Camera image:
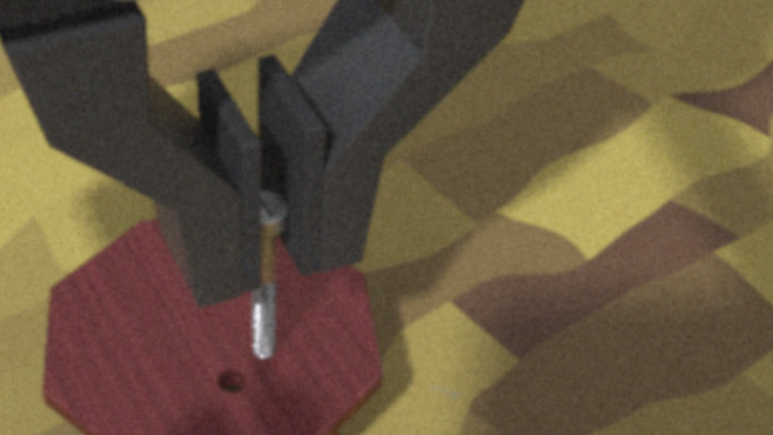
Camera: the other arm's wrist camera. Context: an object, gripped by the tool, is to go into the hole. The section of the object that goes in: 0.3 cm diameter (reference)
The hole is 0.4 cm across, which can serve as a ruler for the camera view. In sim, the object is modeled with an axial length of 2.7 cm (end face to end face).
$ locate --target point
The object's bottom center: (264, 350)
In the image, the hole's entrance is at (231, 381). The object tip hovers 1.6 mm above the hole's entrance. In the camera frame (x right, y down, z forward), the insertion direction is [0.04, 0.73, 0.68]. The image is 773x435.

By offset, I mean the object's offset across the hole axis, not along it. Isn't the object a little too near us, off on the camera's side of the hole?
No
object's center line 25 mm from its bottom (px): (264, 218)
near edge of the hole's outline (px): (231, 392)
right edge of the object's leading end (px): (275, 349)
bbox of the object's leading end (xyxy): [253, 341, 275, 358]
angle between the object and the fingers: 0°
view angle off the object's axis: 40°
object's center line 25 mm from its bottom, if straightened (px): (264, 218)
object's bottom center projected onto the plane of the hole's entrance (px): (264, 357)
